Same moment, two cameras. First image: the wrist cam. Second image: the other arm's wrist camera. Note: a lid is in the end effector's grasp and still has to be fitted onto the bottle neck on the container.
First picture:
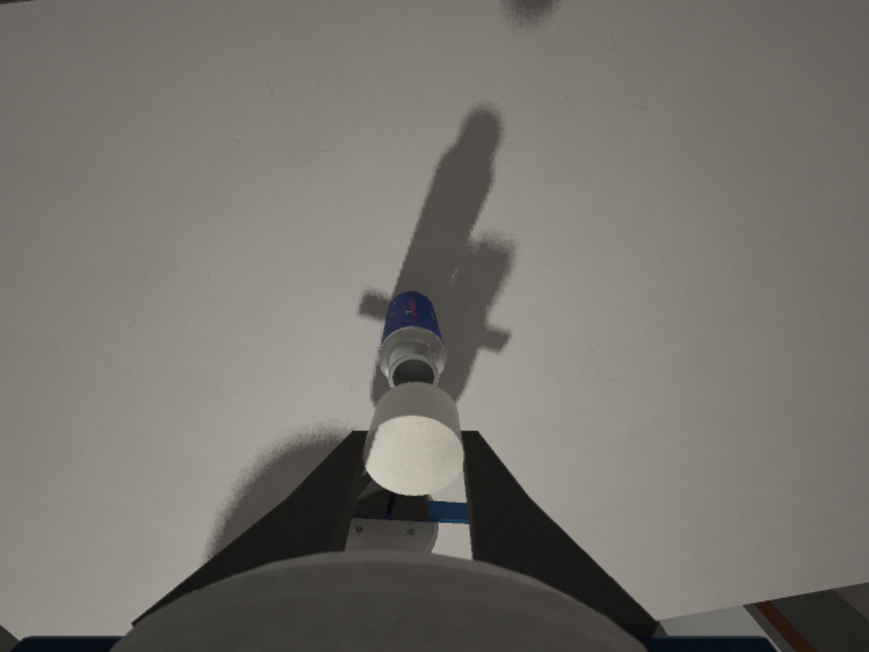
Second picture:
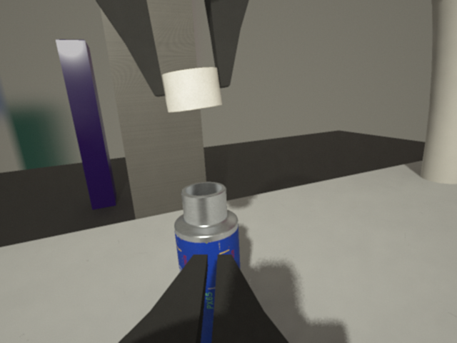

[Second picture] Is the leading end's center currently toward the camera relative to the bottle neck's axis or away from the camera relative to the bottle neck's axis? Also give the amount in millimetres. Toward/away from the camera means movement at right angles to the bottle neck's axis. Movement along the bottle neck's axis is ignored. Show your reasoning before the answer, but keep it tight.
The second picture: leading end at [195, 108], bottle neck at [203, 188]
The first picture: leading end at [416, 418], bottle neck at [413, 377]
Let g be the gap along the axis, d the offset away from the second picture's camera, and s the offset to the right in the second picture
s ≈ -0.8 mm
In the second picture it looks 45.3 mm out along the axis: 0.94 g + 0.34 d = 45.3
In the first picture it looks 14.5 mm out along the axis: 0.5 g - 0.86 d + 0.12 s = 14.5
Solving: g = 44.9 mm, d = 9.1 mm
So: away, 9.1 mm

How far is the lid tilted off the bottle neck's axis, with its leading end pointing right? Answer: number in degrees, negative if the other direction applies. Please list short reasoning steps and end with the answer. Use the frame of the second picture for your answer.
Leading end at [195, 108]
10 mm back along its center line: [192, 89]
If it were straight, that would be at [193, 89]
The difference has a component of 1.5 px left
At about 1.83 px/mm, that's 1.5 / 1.83 = 0.8 mm
Its rear end leans asin(0.8 / 10) = 5° that way, so its leading end points right
So: +5

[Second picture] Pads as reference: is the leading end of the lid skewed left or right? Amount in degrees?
0°

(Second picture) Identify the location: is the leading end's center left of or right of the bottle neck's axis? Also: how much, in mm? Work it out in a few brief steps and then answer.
Leading end at [195, 108], bottle neck at [203, 188]
Gap along the axis ≈ 44.8 mm
Pushed straight on, it lands at [201, 183]
Its miss has a component of 1.3 px left
Scale that way ≈ 1.7 px/mm
Offset = 1.3 / 1.7 = 0.8 mm
So: left, 0.8 mm
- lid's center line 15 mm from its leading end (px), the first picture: [414, 447]
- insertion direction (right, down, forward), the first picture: [-0.08, -0.37, 0.92]
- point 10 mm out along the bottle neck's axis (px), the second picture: [202, 172]
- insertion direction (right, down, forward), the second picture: [0.05, 0.96, 0.28]
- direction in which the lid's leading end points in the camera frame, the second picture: [0.14, 0.95, 0.28]
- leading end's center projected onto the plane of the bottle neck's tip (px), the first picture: [414, 361]

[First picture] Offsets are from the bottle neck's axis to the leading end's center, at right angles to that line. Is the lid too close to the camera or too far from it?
Too close
